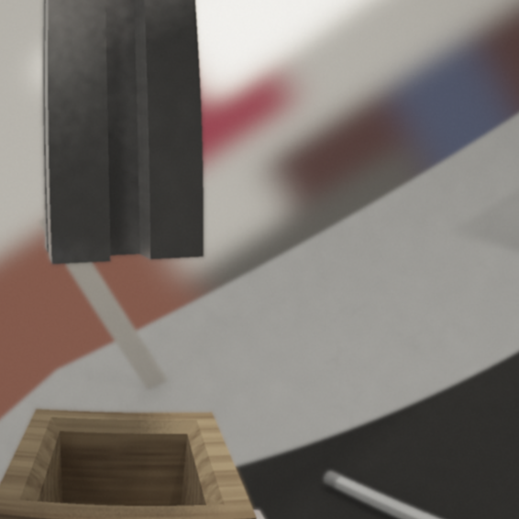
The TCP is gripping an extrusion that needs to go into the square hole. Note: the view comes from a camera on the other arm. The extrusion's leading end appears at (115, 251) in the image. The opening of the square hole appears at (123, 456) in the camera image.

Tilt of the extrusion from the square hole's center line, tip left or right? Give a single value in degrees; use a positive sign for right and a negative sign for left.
2.0

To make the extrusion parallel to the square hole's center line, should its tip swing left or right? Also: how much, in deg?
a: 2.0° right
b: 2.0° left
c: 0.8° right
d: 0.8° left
b

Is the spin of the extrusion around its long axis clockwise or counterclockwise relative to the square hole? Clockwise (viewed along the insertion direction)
Counterclockwise

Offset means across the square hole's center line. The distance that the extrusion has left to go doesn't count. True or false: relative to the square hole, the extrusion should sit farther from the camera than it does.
False

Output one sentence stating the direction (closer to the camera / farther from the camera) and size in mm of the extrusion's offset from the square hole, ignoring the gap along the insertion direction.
The extrusion is 9 mm farther from the camera.

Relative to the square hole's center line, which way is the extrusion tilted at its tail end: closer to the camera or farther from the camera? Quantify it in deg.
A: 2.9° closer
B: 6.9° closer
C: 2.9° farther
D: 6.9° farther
A

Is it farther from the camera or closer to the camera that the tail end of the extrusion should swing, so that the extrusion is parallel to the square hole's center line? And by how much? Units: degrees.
Farther, 2.9°
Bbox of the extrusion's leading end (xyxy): [45, 242, 204, 264]
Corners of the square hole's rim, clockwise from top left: (59, 421), (187, 424), (208, 497), (35, 493)
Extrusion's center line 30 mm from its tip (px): (111, 53)
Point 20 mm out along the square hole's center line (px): (125, 322)
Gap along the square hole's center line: 29 mm
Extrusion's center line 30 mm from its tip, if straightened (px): (118, 56)
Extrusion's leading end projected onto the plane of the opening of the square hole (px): (112, 428)
